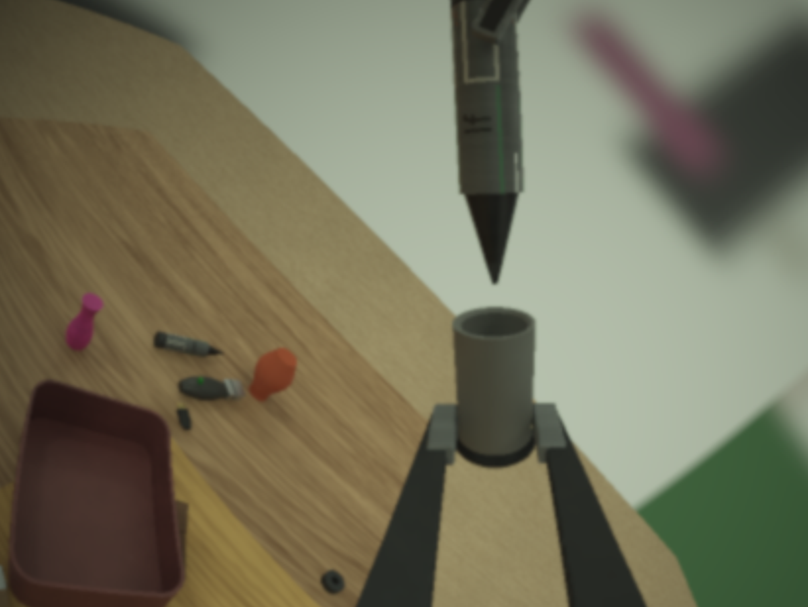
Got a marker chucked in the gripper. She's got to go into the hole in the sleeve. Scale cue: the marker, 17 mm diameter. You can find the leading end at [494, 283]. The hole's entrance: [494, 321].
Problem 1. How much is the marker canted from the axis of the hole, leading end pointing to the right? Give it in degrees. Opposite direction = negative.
1
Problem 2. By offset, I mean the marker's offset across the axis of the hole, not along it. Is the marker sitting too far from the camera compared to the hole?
No
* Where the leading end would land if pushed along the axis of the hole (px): [495, 324]
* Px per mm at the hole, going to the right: 3.5
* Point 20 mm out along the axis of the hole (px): [493, 254]
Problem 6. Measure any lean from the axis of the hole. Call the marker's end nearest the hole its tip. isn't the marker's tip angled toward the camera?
yes
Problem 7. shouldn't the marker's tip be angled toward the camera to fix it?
no
